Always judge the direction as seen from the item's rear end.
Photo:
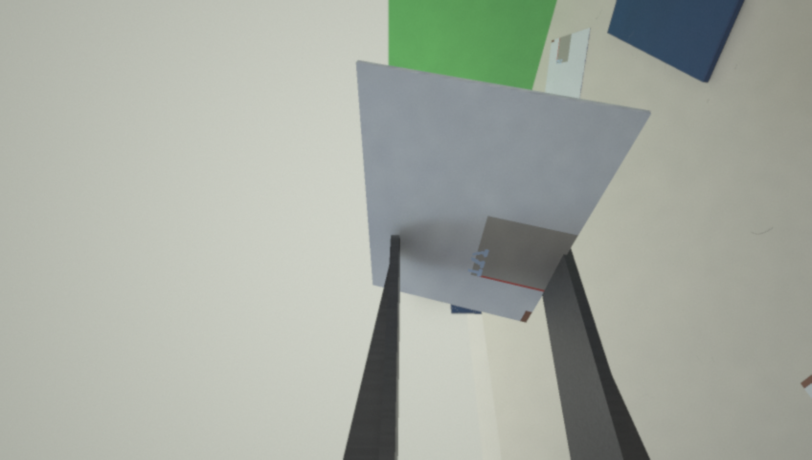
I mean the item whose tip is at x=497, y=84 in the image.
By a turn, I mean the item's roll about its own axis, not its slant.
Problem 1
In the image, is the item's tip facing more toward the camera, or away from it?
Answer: toward

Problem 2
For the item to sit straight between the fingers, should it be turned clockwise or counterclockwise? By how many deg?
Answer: 14° clockwise
